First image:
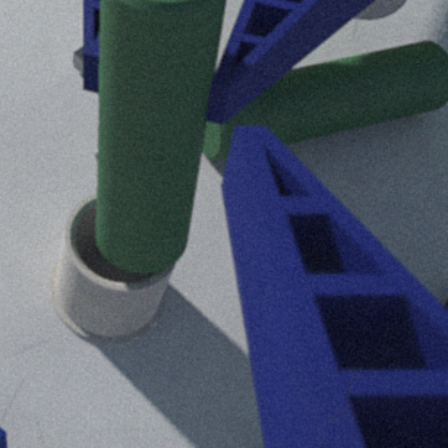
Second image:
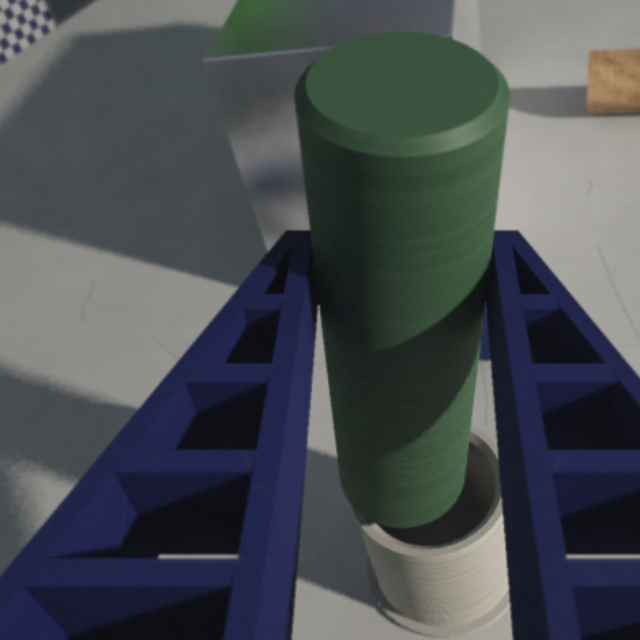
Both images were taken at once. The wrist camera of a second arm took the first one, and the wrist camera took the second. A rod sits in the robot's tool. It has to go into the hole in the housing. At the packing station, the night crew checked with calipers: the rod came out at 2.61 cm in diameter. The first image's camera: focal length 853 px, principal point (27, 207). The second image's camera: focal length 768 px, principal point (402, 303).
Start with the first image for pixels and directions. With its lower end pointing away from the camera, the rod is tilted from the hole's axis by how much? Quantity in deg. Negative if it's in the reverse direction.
-5
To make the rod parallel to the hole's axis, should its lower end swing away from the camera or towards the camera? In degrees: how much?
5° away
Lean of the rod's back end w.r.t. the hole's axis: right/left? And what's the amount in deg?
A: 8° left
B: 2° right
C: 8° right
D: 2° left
A
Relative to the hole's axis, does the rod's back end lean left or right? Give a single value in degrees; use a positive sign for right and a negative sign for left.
-8
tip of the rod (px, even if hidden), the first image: (141, 238)
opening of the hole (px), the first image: (122, 238)
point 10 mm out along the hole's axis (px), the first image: (127, 220)
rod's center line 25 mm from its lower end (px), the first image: (146, 182)
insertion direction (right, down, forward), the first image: [-0.05, 0.53, 0.85]
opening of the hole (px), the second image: (429, 481)
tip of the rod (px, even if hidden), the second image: (402, 472)
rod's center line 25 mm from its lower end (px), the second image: (402, 403)
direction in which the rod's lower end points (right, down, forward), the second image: [0.00, 0.67, 0.74]
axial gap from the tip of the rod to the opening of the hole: 3.9 mm
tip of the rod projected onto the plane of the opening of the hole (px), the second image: (404, 482)
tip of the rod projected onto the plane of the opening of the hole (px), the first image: (139, 245)
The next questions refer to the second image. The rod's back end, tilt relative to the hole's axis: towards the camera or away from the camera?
towards
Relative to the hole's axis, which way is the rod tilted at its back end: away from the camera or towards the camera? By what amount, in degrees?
6° towards
